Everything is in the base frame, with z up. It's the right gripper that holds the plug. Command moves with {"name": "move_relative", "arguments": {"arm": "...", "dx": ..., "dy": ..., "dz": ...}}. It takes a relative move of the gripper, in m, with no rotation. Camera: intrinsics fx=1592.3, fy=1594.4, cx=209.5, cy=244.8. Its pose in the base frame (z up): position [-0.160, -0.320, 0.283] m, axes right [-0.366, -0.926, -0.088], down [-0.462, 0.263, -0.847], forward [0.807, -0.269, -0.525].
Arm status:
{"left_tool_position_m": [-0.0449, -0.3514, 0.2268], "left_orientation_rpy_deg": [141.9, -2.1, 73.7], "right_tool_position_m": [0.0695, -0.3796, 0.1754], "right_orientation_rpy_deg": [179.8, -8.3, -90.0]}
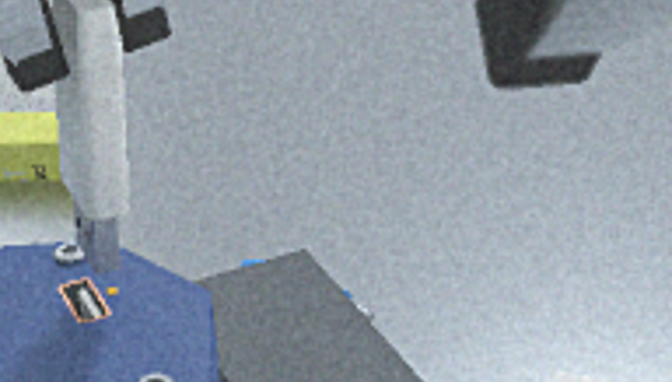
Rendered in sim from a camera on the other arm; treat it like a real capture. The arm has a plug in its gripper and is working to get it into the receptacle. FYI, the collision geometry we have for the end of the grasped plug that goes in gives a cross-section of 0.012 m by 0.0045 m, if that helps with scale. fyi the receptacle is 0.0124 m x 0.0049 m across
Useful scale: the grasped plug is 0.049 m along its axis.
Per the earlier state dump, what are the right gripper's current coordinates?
[0.0695, -0.3796, 0.1754]

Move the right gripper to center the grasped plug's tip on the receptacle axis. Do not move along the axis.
{"name": "move_relative", "arguments": {"arm": "right", "dx": 0.0001, "dy": 0.0035, "dz": 0.0000}}

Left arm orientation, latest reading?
[141.9, -2.1, 73.7]

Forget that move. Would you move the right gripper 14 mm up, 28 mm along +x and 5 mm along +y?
{"name": "move_relative", "arguments": {"arm": "right", "dx": 0.0280, "dy": 0.0050, "dz": 0.0140}}
